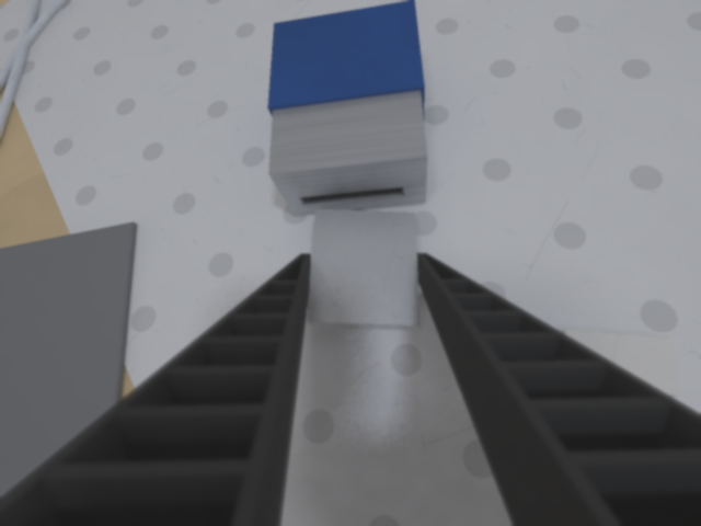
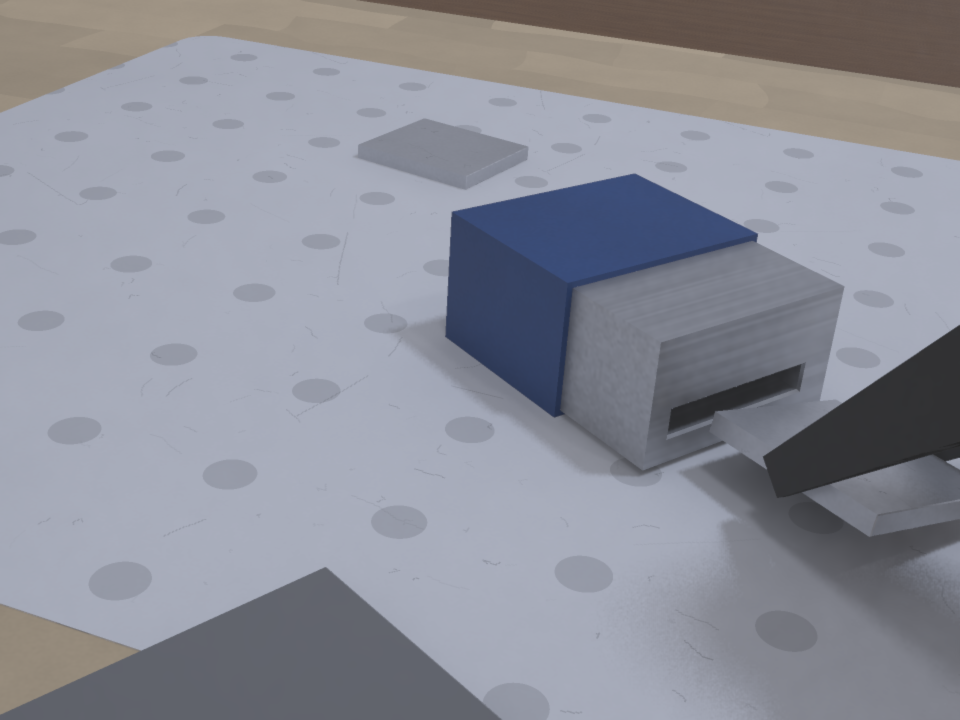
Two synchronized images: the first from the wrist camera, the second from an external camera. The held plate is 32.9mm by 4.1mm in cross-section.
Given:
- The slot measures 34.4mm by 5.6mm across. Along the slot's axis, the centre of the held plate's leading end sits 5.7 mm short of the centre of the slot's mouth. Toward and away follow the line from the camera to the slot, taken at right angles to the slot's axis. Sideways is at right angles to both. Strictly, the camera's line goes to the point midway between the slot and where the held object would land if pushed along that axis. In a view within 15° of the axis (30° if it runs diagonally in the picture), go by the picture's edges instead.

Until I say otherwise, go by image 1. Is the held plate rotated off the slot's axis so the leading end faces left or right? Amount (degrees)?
right, 3 degrees
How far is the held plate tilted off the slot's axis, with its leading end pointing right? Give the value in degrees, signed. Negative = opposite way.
3
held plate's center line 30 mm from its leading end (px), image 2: [899, 490]
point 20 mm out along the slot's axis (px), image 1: [353, 252]
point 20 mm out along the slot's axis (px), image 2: [818, 449]
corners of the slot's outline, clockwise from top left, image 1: [300, 198], [403, 187], [403, 196], [304, 206]
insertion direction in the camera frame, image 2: [-0.57, -0.42, 0.70]
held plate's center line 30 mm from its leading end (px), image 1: [363, 299]
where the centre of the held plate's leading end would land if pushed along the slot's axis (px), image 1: [364, 198]
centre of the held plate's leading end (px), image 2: [774, 414]
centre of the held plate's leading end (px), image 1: [364, 213]
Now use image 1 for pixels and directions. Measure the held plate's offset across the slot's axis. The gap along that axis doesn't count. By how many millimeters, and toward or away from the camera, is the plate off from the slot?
0.9 mm away from the camera.
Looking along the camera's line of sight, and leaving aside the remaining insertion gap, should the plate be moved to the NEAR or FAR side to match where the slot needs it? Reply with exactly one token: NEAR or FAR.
NEAR
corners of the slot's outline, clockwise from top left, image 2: [673, 410], [803, 365], [798, 390], [669, 436]
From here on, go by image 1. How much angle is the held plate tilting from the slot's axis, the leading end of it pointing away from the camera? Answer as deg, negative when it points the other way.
2
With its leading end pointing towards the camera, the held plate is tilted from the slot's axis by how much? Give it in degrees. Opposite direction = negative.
-2
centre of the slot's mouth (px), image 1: [352, 197]
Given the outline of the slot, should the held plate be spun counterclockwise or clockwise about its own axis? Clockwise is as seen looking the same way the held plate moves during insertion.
counterclockwise
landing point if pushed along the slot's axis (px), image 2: [752, 400]
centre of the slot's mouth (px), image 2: [738, 399]
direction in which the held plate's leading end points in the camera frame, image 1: [0.03, -0.92, 0.39]
